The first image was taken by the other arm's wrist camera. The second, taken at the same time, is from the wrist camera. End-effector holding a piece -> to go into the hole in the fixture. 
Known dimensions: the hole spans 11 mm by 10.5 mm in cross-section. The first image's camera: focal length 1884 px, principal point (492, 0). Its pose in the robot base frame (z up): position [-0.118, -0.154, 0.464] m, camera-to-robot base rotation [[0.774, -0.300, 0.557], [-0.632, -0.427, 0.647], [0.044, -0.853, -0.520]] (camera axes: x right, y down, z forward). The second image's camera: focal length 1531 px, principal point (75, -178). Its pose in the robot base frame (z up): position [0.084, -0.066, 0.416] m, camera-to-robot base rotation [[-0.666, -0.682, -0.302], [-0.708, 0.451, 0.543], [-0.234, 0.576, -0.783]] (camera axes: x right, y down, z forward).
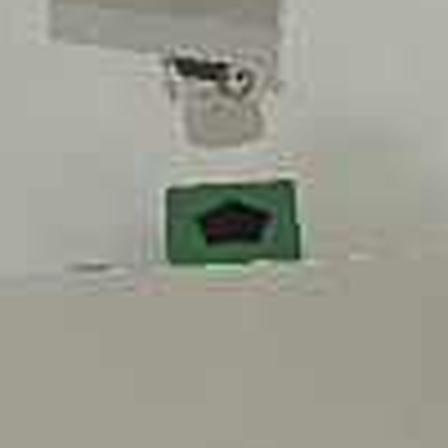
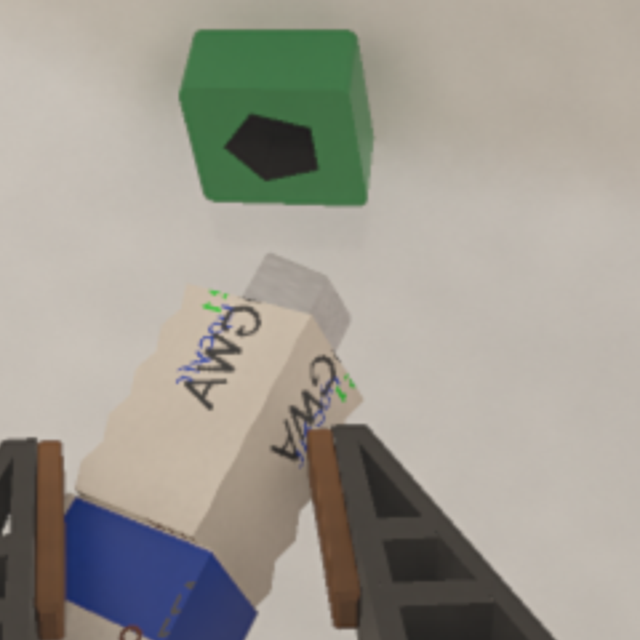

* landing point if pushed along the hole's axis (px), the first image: (233, 248)
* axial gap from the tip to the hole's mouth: 18.7 mm
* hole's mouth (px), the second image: (273, 148)
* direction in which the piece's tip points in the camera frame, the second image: [0.52, -0.65, 0.56]
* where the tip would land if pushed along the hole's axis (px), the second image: (322, 149)
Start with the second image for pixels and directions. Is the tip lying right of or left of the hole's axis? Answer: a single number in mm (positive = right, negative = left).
5.4
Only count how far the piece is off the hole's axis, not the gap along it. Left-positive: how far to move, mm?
5.4 mm
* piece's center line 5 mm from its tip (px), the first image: (224, 102)
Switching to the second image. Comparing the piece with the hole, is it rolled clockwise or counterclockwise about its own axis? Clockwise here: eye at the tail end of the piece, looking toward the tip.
counterclockwise
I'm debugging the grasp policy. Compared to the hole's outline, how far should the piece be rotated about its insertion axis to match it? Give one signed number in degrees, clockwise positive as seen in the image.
14°
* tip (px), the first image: (230, 138)
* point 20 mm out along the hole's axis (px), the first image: (228, 106)
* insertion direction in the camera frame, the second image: [0.23, -0.58, 0.78]
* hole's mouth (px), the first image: (232, 223)
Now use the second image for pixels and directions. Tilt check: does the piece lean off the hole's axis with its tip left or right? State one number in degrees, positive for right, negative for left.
18
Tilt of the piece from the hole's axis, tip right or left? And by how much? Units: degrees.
right, 18°
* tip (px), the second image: (303, 287)
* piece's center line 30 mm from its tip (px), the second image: (156, 558)
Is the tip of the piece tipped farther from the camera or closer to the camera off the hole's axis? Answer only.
closer
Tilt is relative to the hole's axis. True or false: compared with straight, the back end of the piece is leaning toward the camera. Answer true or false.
false
